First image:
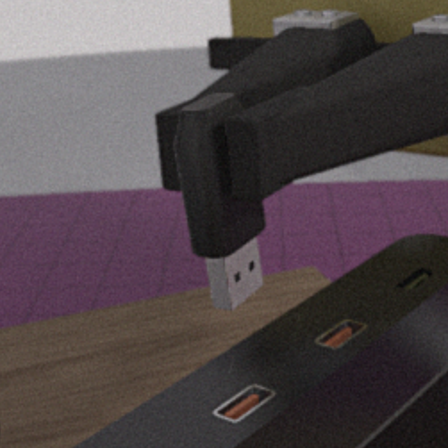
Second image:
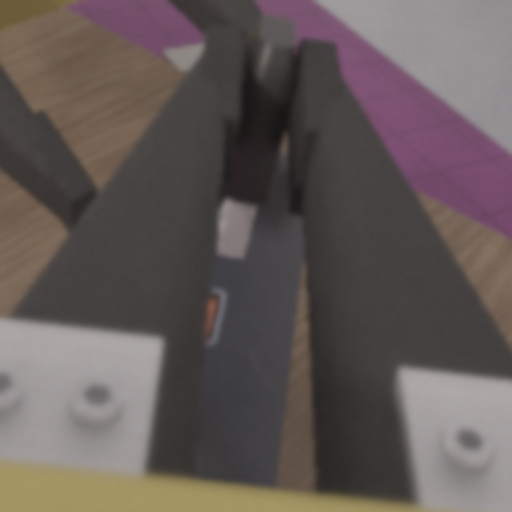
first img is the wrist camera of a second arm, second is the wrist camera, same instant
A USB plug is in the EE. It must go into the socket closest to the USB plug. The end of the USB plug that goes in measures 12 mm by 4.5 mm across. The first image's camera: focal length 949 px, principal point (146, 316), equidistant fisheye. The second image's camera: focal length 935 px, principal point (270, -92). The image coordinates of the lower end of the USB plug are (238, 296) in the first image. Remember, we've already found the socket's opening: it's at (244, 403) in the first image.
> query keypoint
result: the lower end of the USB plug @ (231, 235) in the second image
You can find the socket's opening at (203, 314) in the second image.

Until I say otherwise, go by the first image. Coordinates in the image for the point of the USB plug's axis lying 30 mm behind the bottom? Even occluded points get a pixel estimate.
(216, 151)
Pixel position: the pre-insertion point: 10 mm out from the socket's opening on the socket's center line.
(243, 360)
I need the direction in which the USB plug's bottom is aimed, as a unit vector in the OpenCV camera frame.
[0.18, 0.89, 0.43]
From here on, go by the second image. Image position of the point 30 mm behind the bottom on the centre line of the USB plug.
(266, 83)
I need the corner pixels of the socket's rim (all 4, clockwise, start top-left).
(196, 288), (223, 293), (211, 342), (183, 337)
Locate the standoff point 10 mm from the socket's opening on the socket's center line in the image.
(209, 271)
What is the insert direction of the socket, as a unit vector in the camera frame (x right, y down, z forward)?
[-0.13, 0.94, 0.32]
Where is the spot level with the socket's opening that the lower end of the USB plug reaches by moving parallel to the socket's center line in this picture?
(218, 333)
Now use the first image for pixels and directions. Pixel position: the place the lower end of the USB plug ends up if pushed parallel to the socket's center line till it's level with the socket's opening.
(243, 390)
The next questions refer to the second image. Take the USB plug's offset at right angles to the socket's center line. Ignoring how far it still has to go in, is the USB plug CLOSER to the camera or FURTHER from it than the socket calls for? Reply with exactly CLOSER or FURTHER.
CLOSER
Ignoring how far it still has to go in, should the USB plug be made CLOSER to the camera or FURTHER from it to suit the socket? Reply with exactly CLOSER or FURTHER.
FURTHER
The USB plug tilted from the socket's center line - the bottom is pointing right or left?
Left
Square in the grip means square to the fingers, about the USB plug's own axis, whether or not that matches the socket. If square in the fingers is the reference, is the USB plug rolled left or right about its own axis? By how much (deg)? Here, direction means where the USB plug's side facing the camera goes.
0°
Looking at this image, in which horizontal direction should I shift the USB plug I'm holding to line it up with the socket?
To the left.
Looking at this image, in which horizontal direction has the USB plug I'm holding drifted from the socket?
To the right.
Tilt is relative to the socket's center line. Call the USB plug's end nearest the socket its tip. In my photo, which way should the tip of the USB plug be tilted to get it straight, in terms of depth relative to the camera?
Away from the camera
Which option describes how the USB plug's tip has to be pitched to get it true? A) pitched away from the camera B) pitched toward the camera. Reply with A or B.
A
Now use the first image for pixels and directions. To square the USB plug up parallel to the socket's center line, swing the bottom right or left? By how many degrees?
Left, 5°
